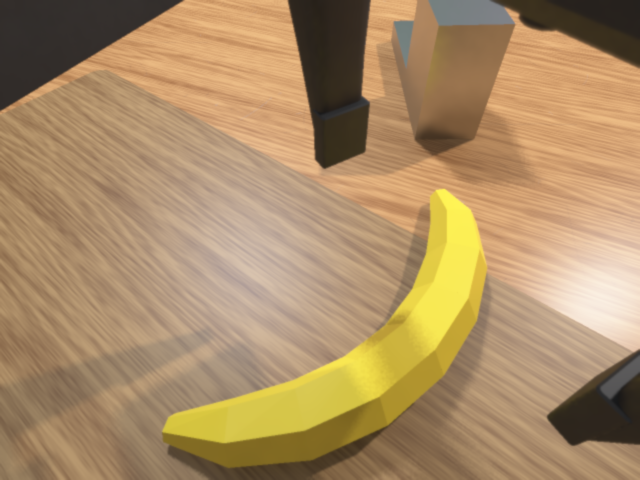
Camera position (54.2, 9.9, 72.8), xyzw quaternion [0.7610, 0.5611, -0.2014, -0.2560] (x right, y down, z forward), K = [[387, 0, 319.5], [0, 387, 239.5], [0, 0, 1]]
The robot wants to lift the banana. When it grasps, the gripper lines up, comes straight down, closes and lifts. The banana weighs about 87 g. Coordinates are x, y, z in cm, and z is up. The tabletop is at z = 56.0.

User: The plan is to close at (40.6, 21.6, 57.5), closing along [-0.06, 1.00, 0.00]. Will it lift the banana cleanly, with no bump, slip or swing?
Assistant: No
